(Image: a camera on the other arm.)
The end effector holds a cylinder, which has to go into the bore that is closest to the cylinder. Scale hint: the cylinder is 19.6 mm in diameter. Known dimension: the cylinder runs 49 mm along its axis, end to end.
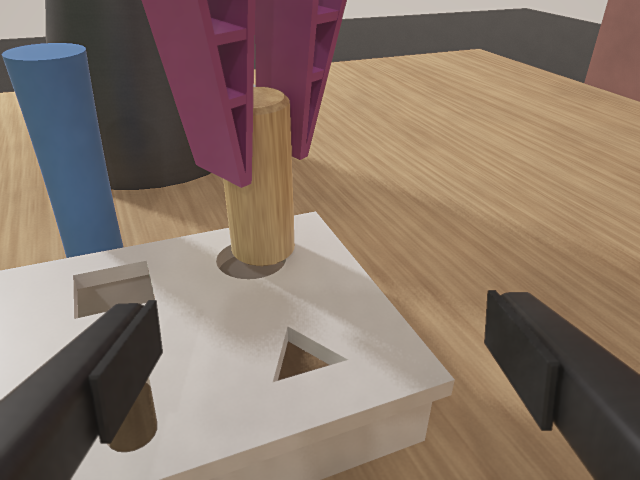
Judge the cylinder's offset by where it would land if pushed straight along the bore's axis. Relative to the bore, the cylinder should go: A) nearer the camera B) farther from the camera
A
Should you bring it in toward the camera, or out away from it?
In toward the camera
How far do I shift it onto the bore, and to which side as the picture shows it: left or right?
3.9 mm to the left
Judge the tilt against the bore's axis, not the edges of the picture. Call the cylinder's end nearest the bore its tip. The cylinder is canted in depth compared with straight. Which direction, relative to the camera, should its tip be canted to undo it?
Toward the camera
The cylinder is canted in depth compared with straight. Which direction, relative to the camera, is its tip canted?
Away from the camera
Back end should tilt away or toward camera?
away
